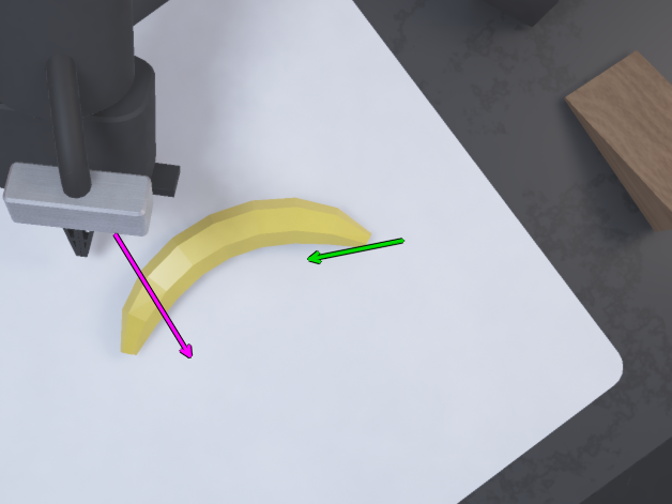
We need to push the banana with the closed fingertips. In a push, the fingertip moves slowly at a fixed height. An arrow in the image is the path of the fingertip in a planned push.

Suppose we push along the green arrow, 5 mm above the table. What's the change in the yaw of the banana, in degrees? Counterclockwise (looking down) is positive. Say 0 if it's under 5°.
0
